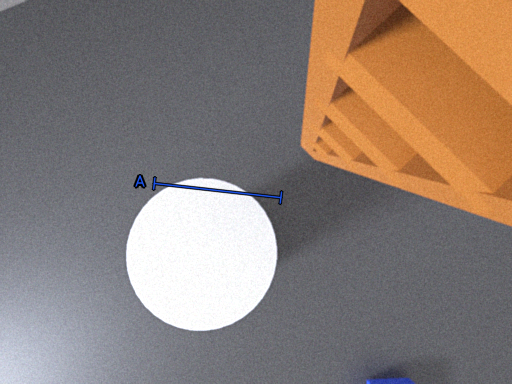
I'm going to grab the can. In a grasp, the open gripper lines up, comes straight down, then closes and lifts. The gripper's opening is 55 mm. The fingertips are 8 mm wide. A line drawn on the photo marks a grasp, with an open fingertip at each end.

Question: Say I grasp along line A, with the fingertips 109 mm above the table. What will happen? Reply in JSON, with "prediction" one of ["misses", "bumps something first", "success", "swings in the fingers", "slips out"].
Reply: {"prediction": "slips out"}
